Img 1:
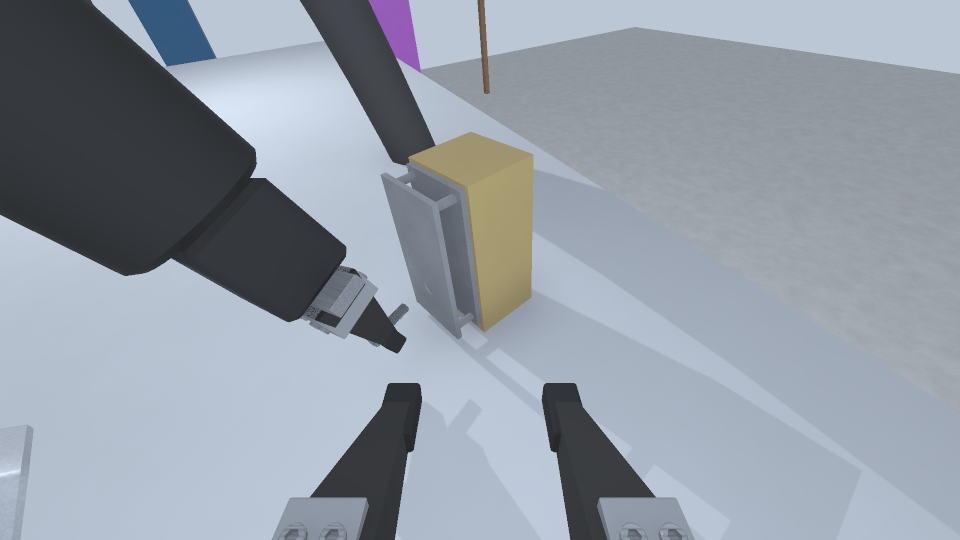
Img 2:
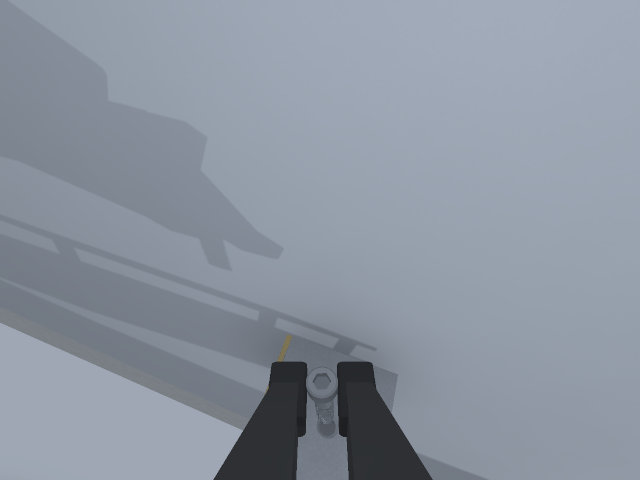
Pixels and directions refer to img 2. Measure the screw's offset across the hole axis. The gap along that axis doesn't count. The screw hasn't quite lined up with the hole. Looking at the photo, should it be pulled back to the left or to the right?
It should be pulled back to the right.

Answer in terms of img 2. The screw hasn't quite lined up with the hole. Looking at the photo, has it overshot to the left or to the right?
It has overshot to the left.

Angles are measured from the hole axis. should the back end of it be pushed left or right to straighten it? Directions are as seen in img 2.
right

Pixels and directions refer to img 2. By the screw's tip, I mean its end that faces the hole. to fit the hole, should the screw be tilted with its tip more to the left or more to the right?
left

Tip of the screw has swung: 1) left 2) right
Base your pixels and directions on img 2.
2

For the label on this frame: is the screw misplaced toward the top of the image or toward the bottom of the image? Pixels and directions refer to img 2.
Bottom

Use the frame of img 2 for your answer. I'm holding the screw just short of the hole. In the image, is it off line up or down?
down

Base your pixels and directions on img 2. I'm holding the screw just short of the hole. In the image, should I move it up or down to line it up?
up

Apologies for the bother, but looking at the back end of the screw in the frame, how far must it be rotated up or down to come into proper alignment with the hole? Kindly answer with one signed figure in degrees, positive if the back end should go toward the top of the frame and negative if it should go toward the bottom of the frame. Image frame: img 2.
-6°

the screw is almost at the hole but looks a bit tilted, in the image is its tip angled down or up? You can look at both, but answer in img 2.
its tip is angled down.

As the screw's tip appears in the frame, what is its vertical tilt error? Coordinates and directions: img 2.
Tip tilted down
